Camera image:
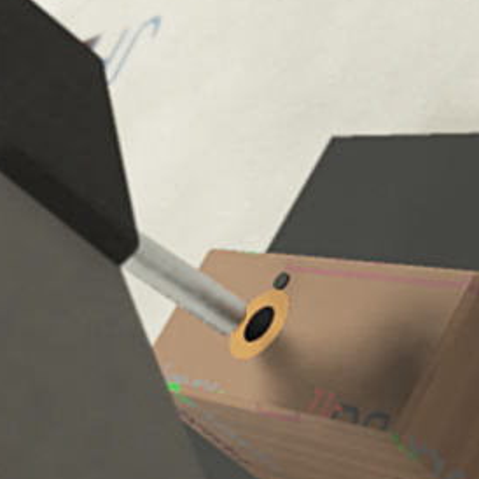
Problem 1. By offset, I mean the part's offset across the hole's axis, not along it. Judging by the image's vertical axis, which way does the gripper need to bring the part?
Up
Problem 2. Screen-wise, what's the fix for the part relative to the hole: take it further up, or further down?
Take it further up on the screen.
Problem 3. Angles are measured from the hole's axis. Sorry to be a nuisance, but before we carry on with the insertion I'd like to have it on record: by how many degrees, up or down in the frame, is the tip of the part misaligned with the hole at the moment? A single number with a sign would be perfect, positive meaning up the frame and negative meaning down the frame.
+5°
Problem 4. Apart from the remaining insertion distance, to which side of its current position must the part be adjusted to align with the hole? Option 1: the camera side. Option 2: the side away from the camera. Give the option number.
2
